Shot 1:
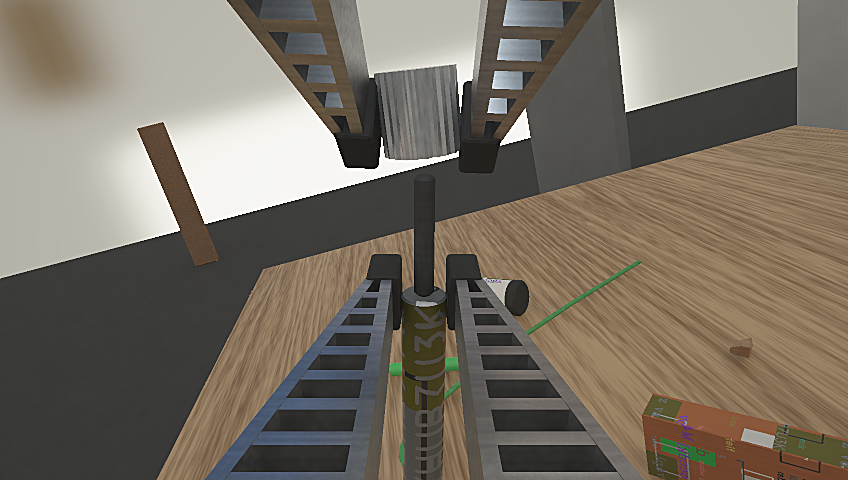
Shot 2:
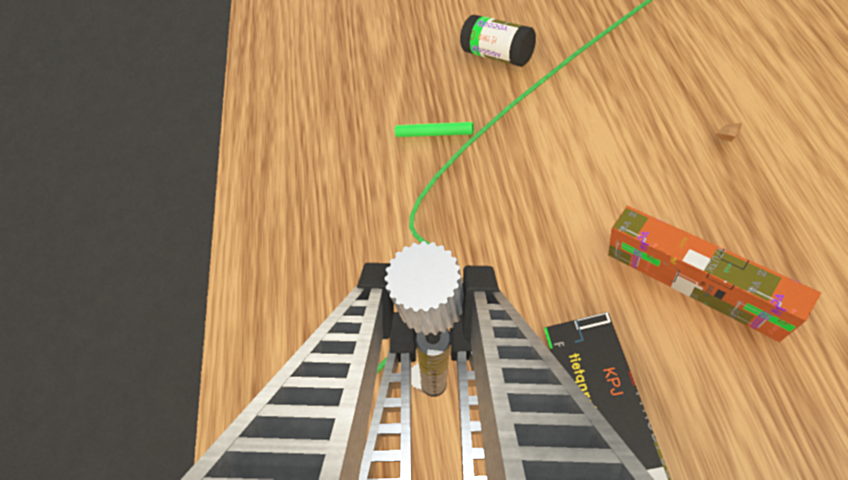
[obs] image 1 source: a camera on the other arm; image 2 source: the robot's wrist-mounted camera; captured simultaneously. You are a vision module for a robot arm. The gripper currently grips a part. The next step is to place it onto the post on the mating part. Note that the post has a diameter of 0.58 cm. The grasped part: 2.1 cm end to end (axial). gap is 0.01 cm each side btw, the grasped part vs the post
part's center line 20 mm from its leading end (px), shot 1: (415, 71)
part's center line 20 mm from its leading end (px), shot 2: (422, 276)
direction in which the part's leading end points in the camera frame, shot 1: [0.11, 0.94, 0.34]
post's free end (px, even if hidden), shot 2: (432, 305)
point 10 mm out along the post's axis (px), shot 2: (432, 294)
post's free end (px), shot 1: (424, 175)
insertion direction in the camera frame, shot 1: [-0.01, 0.94, 0.35]
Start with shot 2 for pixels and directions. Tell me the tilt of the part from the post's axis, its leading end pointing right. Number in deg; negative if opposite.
6
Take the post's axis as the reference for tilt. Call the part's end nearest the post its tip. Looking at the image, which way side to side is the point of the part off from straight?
Right
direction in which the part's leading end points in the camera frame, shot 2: [0.13, 0.47, 0.87]
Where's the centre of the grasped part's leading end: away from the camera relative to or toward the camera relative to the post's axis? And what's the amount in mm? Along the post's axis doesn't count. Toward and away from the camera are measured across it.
toward, 1.4 mm
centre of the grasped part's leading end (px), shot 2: (431, 302)
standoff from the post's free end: 6.5 mm
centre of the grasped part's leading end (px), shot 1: (423, 152)
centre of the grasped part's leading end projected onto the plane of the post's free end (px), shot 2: (431, 309)
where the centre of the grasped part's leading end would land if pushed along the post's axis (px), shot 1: (423, 176)
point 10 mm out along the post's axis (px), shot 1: (424, 137)
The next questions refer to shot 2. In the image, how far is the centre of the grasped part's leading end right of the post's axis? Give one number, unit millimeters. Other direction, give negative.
-0.3
